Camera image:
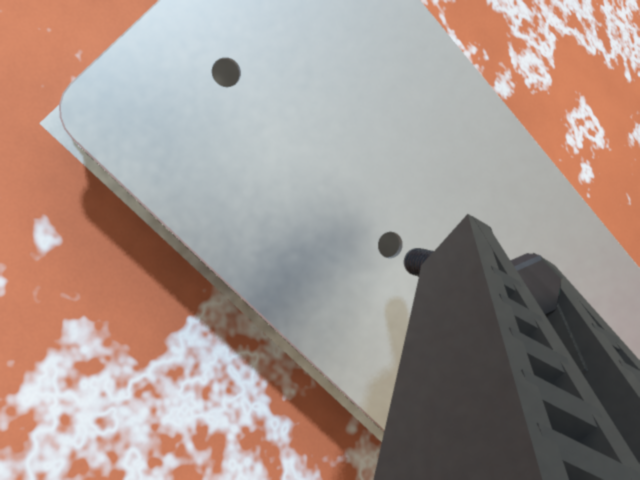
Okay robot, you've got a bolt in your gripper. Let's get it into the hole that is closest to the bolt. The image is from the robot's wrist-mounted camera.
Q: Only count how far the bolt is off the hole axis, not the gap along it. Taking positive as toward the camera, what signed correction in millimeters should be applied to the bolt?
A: -0.6 mm
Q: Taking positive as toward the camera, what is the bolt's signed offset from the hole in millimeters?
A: +0.6 mm
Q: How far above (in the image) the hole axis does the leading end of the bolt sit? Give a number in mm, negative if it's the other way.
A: -2.4
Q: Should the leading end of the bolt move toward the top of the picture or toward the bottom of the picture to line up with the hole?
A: Up
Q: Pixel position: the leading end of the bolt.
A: [415, 261]
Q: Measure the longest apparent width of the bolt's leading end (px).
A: 27 px
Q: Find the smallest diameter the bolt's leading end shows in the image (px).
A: 24 px
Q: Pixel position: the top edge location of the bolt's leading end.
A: [418, 248]
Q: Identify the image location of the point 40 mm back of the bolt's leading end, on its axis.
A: [525, 287]
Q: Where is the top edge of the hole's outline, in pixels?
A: [393, 231]
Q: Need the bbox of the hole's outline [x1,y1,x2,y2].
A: [377, 231, 402, 258]
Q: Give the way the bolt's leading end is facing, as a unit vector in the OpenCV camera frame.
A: [-0.29, -0.07, 0.95]
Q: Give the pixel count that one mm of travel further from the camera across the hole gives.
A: 3.9
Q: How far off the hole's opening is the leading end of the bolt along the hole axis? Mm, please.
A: 16.4 mm
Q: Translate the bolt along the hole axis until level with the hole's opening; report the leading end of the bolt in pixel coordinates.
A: [385, 254]
